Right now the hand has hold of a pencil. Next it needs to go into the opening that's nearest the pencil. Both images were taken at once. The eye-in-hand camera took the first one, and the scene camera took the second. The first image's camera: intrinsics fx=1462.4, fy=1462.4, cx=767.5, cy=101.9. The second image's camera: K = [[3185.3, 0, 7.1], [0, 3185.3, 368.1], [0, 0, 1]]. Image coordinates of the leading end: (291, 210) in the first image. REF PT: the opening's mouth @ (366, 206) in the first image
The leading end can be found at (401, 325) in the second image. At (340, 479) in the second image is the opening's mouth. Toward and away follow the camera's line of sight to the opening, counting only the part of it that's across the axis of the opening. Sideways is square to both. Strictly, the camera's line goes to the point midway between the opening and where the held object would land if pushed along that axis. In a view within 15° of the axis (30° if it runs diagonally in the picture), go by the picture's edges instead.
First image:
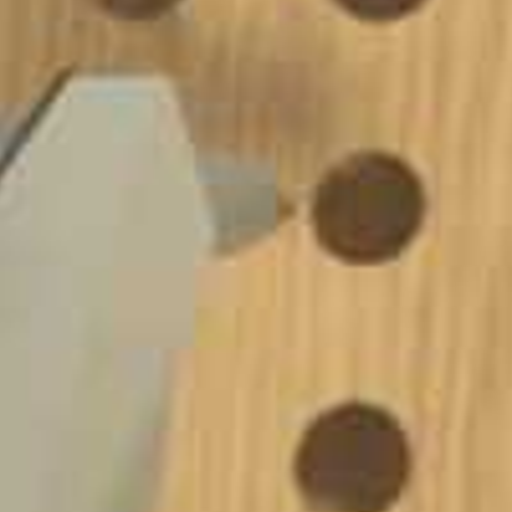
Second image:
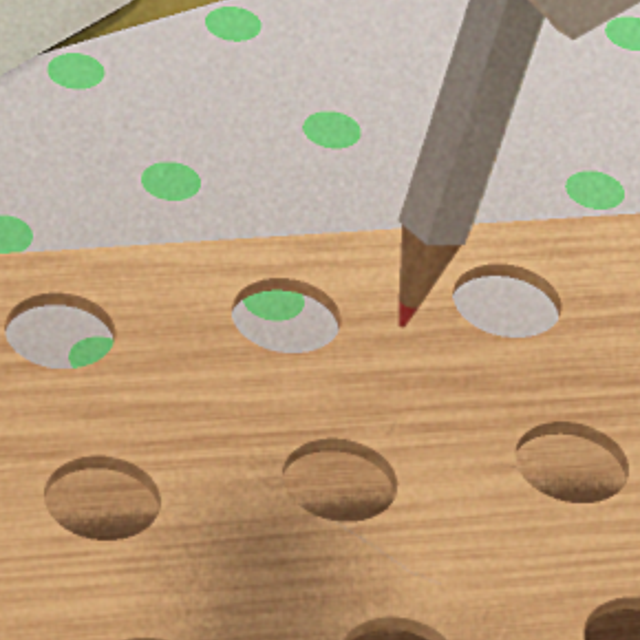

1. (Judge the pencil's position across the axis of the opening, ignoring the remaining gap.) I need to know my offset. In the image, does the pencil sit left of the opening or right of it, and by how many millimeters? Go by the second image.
Right of it, 3.8 mm
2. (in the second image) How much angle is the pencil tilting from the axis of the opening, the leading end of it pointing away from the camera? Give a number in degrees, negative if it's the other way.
-2.4
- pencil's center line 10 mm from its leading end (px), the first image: (258, 207)
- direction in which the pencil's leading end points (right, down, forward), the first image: [-0.01, 0.10, 1.00]
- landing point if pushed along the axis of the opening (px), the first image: (360, 238)
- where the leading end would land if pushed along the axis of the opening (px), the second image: (370, 480)
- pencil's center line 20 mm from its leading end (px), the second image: (444, 198)
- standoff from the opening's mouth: 26.8 mm
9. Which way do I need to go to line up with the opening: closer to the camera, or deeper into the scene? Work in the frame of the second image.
Closer to the camera.
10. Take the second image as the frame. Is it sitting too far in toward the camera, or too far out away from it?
Too far out away from it
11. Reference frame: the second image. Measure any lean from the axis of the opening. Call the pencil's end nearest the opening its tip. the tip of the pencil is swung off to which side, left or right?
left
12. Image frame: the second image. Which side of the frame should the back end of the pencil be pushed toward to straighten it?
Left
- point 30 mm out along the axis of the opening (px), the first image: (289, 168)
